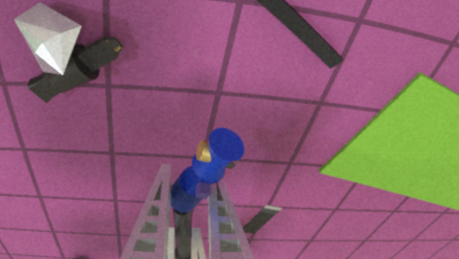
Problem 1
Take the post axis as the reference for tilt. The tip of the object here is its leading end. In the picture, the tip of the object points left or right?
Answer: left
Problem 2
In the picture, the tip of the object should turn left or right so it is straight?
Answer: right
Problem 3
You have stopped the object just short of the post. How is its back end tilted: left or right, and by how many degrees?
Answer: Right, 21.5°
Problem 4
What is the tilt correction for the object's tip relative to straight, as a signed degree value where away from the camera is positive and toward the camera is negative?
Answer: -2.1°
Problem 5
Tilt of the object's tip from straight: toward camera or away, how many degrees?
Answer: Away, 2.1°
